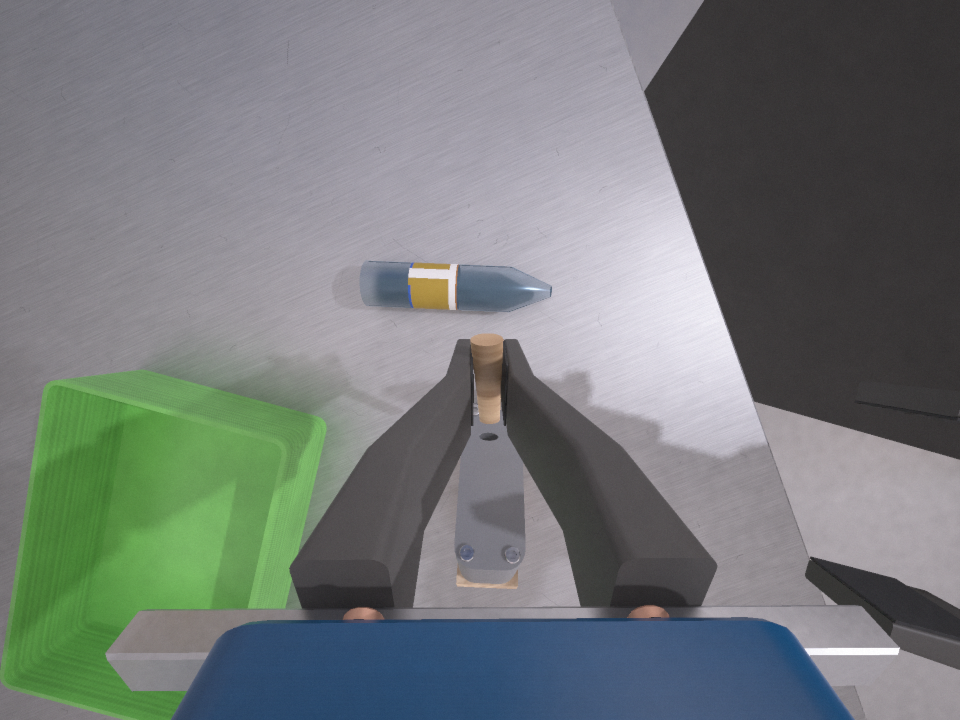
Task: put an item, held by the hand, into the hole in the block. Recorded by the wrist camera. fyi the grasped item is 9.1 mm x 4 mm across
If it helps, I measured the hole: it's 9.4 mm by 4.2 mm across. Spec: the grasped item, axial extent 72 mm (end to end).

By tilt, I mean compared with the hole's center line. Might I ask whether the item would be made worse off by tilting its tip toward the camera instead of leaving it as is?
No
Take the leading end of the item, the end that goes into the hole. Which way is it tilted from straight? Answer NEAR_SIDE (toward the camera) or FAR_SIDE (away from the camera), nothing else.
FAR_SIDE
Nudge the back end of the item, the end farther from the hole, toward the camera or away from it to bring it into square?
Away from it
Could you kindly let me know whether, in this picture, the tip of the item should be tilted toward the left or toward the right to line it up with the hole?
The tip should be tilted toward the left.
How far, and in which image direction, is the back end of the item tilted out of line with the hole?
1.6° to the left
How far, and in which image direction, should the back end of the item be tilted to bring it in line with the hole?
1.6° to the right
